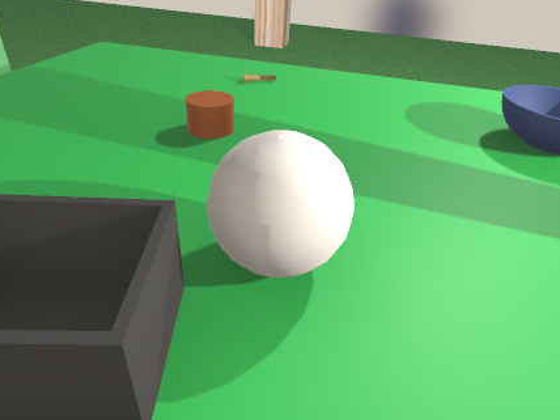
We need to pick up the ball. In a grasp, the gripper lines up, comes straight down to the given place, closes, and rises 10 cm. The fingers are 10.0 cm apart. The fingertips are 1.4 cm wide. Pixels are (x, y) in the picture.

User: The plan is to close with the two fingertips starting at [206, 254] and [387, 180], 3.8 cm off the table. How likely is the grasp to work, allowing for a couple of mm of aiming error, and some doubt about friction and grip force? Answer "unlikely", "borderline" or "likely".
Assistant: likely
